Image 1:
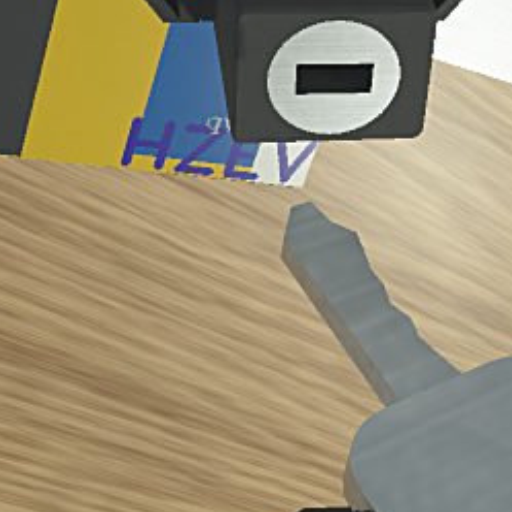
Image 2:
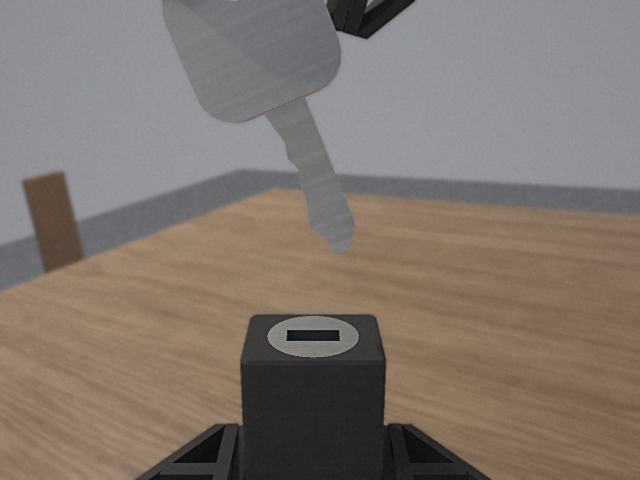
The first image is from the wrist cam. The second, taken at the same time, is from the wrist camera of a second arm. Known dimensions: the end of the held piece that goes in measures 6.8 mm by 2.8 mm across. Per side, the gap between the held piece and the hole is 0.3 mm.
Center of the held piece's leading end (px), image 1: (298, 214)
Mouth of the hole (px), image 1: (334, 78)
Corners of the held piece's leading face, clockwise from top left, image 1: (290, 207), (310, 200), (306, 221), (287, 227)
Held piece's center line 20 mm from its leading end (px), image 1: (414, 372)
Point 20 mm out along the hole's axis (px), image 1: (371, 208)
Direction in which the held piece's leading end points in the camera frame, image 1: [-0.57, -0.65, 0.51]
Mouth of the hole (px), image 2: (313, 335)
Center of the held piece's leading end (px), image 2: (341, 250)
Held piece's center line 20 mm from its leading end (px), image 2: (290, 124)
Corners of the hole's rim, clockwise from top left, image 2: (287, 330), (339, 330), (340, 341), (286, 341)
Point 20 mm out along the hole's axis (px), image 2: (313, 196)
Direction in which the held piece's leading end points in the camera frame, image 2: [0.38, 0.92, 0.13]
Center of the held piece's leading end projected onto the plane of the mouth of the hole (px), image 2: (340, 310)
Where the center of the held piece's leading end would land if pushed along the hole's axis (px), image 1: (285, 152)
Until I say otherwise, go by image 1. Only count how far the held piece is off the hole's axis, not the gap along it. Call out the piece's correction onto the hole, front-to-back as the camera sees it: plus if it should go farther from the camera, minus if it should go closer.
-7.2 mm
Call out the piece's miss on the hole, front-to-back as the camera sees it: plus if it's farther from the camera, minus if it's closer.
+7.2 mm
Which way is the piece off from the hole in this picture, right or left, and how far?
Left, 6.3 mm
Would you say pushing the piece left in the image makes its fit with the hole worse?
Yes
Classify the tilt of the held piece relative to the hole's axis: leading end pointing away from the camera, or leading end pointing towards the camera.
Towards
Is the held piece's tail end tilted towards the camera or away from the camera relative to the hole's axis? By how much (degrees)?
15 degrees away
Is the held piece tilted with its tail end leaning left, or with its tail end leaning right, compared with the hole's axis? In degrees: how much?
19 degrees right
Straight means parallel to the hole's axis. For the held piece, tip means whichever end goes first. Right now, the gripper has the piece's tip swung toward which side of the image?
Left
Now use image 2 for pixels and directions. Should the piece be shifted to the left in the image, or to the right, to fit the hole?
It should be shifted to the left.
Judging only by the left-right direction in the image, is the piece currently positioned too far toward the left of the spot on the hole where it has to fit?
No
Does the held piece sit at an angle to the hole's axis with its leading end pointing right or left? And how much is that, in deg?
22 degrees right
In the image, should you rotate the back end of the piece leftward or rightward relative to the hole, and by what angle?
Rightward, 22°
